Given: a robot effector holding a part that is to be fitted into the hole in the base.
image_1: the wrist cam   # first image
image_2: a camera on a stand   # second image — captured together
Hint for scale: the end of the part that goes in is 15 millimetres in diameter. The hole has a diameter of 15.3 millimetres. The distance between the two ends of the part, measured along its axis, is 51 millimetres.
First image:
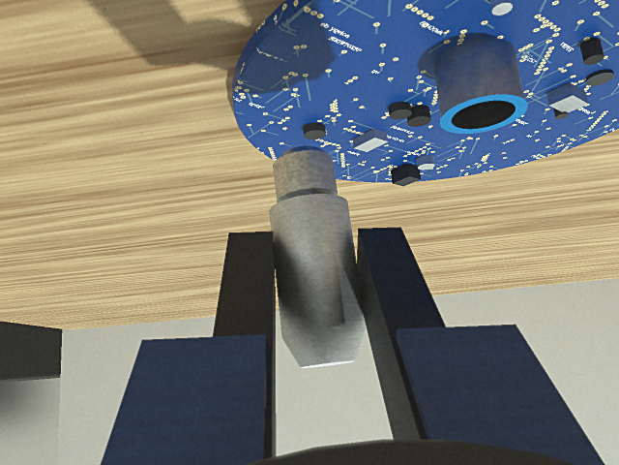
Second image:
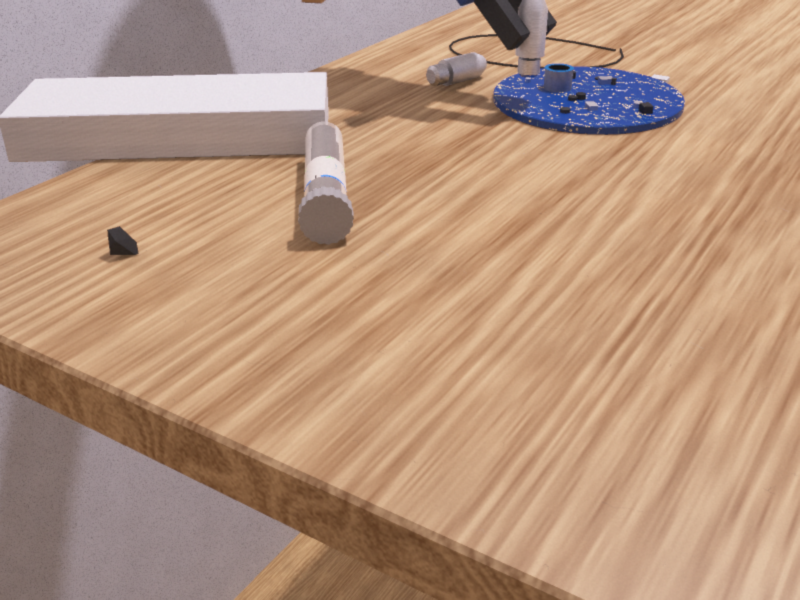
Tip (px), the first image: (301, 155)
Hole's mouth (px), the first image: (482, 115)
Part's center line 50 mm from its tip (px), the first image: (327, 359)
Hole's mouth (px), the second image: (559, 67)
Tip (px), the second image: (528, 75)
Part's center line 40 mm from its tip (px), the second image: (532, 14)
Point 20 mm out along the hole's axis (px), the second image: (561, 39)
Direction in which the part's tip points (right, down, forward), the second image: [-0.01, 0.88, 0.47]
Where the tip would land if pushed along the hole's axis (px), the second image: (527, 83)
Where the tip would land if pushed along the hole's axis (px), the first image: (300, 134)

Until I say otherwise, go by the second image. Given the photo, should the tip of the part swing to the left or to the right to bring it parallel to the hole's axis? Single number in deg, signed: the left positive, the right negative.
0

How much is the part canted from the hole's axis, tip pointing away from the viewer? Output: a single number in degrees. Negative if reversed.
-3

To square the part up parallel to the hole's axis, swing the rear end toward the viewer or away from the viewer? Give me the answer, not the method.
Toward

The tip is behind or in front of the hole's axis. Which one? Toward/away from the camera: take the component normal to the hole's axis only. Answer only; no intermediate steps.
In front

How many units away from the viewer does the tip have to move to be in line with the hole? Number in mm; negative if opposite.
40.2

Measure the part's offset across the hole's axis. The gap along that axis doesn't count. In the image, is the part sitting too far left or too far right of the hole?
Left
